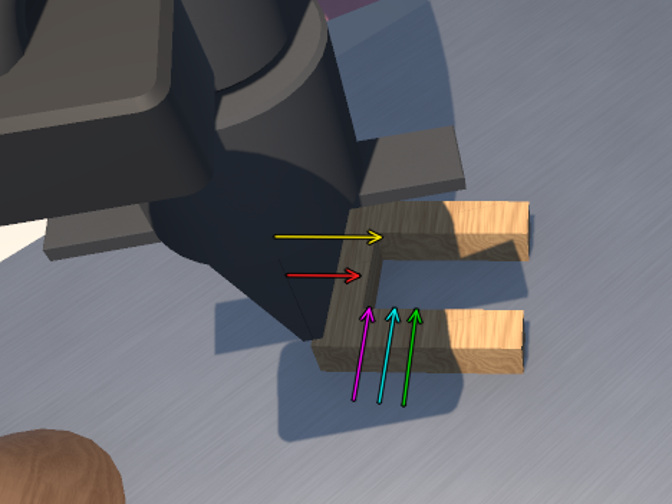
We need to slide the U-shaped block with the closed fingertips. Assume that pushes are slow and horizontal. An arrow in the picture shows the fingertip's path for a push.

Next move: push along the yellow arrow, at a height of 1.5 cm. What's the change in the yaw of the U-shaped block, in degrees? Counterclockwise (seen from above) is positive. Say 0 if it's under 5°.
-13
